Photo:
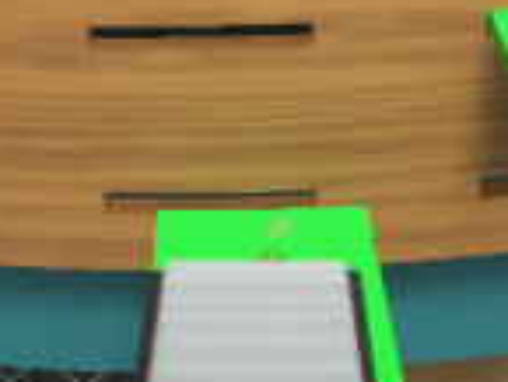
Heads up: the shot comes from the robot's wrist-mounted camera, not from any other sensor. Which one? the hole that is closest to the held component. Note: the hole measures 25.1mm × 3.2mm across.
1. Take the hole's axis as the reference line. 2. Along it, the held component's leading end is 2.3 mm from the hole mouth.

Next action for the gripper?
Move the held component 6.1 mm left. Then slide it straight in.
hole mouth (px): (210, 203)
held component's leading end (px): (262, 216)
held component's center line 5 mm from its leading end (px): (263, 240)
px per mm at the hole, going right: 8.5
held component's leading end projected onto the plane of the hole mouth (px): (262, 205)
